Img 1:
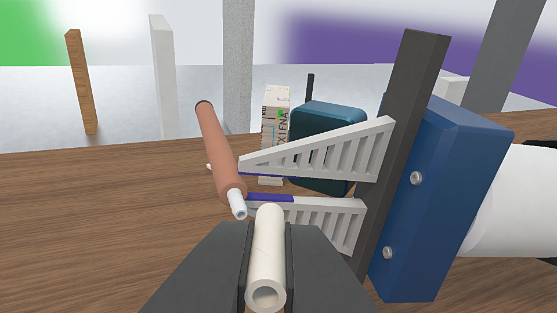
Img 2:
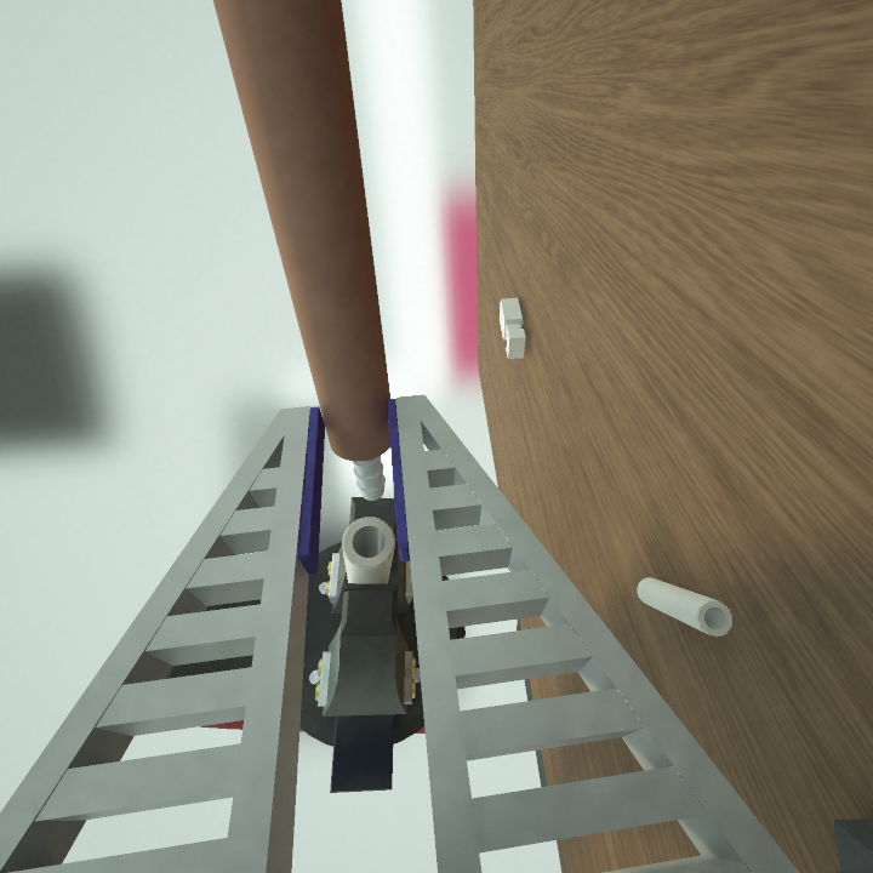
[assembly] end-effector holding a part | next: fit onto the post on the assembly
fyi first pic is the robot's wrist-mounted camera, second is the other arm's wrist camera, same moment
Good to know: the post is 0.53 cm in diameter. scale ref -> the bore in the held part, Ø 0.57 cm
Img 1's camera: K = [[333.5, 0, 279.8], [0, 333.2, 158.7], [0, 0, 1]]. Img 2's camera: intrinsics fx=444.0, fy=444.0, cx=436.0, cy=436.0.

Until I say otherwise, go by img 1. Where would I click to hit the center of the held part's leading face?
[270, 215]
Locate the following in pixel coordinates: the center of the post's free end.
[241, 214]
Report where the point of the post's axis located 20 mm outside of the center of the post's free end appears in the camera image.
[255, 256]
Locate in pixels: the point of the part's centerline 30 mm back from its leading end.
[266, 270]
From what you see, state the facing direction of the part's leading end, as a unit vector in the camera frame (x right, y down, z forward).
[0.00, -0.29, 0.96]
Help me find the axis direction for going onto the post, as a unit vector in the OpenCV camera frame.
[-0.30, -0.44, 0.85]
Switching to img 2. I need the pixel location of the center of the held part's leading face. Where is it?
[368, 541]
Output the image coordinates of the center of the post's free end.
[373, 492]
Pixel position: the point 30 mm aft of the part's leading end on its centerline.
[368, 579]
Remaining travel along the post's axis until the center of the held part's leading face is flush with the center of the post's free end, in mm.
2.5 mm
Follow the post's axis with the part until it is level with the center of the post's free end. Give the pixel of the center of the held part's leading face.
[366, 533]
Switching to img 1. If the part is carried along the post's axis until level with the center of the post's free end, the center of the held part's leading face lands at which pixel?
[268, 210]
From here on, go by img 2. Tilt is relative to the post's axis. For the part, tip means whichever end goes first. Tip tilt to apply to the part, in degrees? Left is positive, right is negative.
+4.4°
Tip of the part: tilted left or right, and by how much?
Right by 4.4°
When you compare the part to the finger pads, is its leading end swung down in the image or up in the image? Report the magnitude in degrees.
0.0°
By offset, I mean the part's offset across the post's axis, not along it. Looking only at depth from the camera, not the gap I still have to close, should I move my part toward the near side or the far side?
Toward the far side.
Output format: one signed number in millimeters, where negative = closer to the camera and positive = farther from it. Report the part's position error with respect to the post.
-8.8
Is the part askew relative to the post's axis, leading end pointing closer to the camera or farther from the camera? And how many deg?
Closer, 19.7°
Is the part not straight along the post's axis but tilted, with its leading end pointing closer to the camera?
Yes
